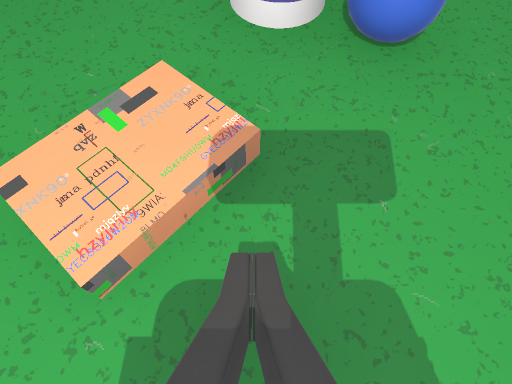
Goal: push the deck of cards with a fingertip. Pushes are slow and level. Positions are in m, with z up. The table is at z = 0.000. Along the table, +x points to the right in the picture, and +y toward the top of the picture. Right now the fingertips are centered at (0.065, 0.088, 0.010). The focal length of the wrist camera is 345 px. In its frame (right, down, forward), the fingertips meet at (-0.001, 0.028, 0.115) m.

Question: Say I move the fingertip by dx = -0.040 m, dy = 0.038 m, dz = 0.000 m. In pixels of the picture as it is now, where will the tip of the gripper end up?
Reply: (149, 176)

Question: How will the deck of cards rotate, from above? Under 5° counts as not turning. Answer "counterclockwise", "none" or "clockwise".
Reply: none
